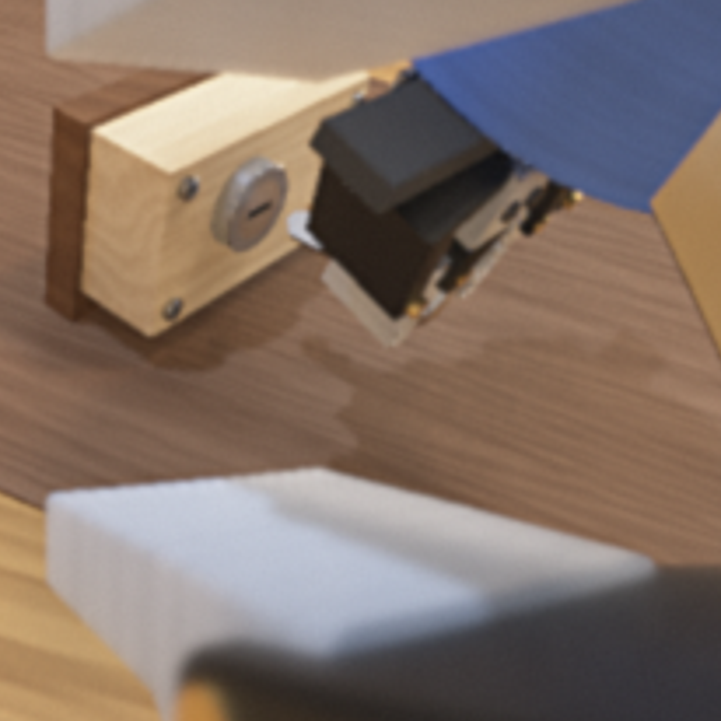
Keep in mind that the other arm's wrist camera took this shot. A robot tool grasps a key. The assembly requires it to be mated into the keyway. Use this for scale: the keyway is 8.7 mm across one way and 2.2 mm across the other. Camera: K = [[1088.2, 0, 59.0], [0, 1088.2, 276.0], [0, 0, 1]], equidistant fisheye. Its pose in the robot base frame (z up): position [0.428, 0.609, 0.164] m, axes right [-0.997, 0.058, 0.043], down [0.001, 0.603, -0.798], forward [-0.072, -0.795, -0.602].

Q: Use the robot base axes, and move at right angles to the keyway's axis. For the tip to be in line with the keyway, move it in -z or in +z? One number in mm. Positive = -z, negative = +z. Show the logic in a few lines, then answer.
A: Move down in the image ≈ 1.7 mm, along [0.46, 0.38, -0.80]
Move away from the camera ≈ -3.2 mm, along [-0.62, -0.51, -0.60]
z: 1.7 × -0.8 + -3.2 × -0.6 = 0.6 mm
Answer: -0.6
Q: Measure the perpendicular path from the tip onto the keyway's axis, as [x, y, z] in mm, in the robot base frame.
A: [2.8, 2.3, 0.5]
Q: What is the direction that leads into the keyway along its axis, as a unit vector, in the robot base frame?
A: [0.64, -0.77, 0.00]
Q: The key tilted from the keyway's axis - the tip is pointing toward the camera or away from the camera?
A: away
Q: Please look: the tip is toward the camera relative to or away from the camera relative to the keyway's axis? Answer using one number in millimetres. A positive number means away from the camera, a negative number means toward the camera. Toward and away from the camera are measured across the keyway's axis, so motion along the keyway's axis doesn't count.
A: 3.2
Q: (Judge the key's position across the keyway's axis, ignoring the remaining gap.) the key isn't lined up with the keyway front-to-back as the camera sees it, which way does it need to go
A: forward, toward the camera
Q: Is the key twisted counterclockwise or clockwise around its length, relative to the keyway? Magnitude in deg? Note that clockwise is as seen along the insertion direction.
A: Hard to tell from this view: somewhere between 15° counterclockwise and 58° counterclockwise. I'd look again from closer, or from another side.
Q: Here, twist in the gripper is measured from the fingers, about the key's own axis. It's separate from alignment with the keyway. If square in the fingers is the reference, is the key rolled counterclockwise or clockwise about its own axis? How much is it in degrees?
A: Hard to tell from this view: probably between 8° counterclockwise and 52° counterclockwise. A closer look or another angle would help.
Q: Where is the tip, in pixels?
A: [291, 218]
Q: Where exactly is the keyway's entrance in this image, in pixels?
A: [259, 209]
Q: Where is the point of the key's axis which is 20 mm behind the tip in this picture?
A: [363, 254]
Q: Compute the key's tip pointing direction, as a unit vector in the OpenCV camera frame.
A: [-0.64, -0.41, 0.65]
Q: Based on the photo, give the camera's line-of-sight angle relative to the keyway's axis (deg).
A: 63
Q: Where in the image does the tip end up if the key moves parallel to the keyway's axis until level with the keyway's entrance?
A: [269, 206]
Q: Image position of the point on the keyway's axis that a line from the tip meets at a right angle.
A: [282, 222]
